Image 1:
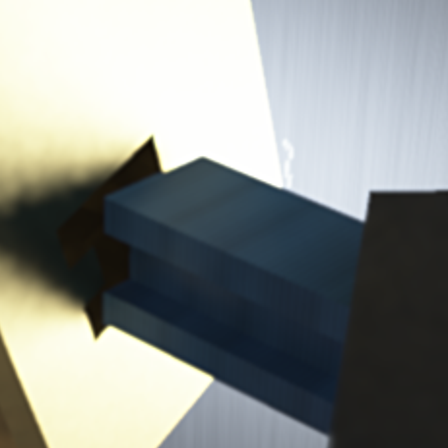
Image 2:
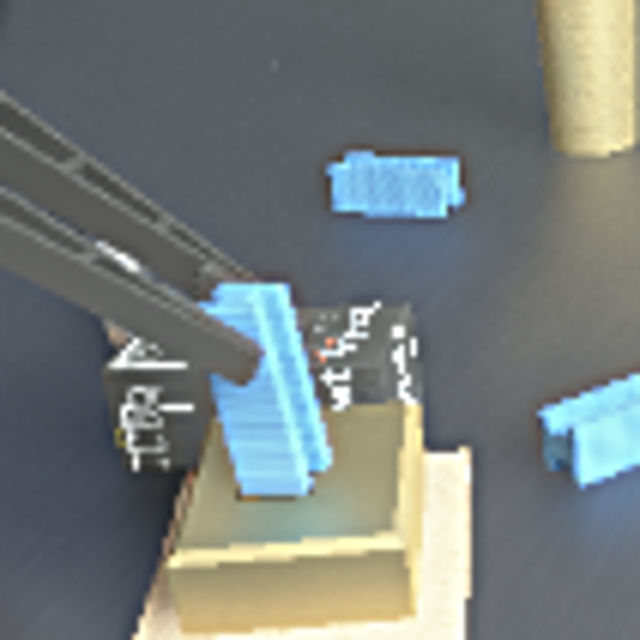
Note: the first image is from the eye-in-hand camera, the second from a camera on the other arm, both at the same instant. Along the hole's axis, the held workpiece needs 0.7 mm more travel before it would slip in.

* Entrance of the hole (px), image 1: [123, 238]
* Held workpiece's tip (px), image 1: [149, 236]
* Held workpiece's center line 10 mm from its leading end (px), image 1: [251, 283]
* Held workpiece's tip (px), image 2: [288, 480]
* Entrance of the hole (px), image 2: [277, 482]
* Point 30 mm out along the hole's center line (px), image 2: [243, 298]
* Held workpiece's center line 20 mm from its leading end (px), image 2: [255, 360]
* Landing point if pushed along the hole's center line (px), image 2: [289, 484]
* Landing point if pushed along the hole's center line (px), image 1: [141, 233]
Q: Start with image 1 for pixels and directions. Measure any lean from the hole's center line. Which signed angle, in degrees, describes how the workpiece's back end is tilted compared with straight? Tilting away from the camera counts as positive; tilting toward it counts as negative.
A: -3°
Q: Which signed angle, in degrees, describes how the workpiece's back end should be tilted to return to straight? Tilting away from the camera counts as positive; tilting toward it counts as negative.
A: +3°
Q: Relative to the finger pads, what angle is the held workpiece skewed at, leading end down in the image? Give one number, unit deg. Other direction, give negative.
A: -8
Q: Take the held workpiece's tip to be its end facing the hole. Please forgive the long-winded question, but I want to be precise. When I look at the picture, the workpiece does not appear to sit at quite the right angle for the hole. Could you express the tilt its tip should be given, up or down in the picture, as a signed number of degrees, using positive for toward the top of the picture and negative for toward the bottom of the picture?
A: -4°
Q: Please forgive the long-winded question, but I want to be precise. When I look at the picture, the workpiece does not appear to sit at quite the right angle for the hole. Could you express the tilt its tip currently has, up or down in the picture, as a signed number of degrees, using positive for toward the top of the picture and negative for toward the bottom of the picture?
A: +4°
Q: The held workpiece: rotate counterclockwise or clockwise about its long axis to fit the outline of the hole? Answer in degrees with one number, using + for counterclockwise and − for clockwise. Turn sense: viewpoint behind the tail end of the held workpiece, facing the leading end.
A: 19
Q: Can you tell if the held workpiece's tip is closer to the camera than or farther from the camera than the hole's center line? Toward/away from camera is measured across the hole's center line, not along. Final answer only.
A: Farther
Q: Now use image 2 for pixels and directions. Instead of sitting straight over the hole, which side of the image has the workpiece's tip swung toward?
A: Right
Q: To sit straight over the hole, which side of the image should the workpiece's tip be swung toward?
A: Left
